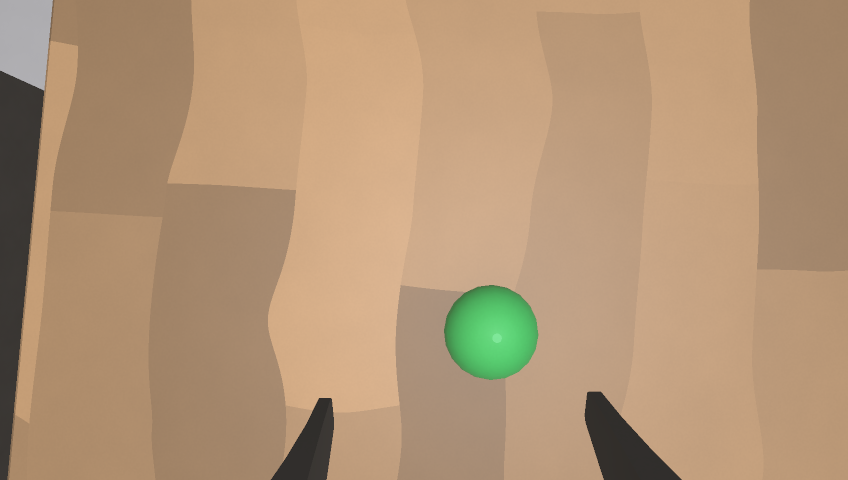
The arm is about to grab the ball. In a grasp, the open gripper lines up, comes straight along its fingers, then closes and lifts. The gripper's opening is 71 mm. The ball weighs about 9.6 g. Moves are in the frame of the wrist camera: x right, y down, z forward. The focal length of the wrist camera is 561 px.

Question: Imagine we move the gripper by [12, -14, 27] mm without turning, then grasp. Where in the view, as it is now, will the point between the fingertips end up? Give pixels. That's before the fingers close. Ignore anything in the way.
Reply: [492, 340]

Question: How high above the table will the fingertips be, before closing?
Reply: 19 mm

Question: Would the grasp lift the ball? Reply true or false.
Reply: true

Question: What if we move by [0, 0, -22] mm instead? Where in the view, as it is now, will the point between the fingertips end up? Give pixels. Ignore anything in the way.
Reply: [465, 434]
